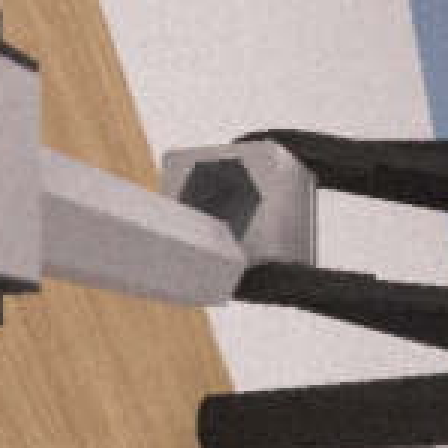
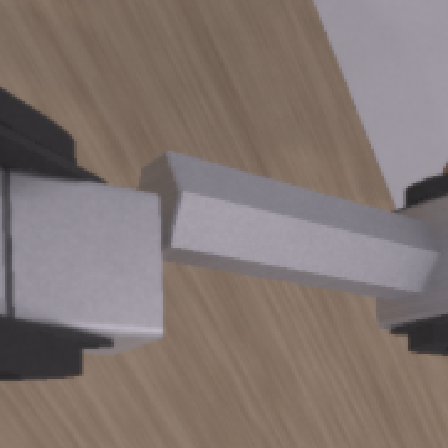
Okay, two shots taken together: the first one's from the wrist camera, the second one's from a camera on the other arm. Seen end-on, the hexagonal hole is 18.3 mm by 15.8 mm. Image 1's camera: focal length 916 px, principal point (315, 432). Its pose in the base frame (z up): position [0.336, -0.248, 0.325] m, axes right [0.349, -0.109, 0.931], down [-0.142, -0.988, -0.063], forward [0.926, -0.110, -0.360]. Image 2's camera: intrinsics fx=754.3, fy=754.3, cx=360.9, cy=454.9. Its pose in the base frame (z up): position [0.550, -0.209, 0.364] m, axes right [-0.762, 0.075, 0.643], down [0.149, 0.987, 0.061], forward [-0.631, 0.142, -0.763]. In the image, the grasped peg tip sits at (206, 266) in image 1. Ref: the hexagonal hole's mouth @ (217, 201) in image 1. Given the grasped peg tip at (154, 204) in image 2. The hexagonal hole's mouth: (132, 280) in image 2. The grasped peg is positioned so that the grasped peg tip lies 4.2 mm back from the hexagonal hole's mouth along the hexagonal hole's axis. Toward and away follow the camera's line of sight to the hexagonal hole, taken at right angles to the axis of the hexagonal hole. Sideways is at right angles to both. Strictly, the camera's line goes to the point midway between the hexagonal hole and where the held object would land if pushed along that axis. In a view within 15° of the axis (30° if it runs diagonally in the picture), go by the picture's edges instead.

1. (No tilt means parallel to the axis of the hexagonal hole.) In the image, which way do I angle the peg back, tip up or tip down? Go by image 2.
Tip down
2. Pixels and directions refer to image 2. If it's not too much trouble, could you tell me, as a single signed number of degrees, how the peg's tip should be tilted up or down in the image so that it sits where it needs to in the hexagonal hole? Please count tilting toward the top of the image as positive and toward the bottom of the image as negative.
-2°
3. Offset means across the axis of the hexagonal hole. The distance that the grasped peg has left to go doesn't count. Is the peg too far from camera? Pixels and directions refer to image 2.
Yes
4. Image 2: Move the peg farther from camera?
No
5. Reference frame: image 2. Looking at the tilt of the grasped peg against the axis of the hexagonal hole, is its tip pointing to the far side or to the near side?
near side
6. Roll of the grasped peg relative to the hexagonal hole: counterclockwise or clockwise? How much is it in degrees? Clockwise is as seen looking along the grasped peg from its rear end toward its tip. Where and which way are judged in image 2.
0 deg
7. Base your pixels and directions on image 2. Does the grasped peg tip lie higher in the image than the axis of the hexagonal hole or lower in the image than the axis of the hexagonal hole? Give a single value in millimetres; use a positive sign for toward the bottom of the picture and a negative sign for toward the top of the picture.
-12.2
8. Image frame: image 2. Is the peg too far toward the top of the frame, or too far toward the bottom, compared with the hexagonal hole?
Too far toward the top
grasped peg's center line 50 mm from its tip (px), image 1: (23, 208)
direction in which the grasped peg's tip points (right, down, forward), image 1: [0.39, -0.01, 0.92]
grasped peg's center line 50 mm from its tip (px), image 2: (376, 254)
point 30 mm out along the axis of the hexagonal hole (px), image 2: (292, 298)
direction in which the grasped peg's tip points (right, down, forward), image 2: [-0.74, 0.02, -0.67]
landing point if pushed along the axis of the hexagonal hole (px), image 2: (128, 200)
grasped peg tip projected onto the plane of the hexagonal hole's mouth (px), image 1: (215, 269)
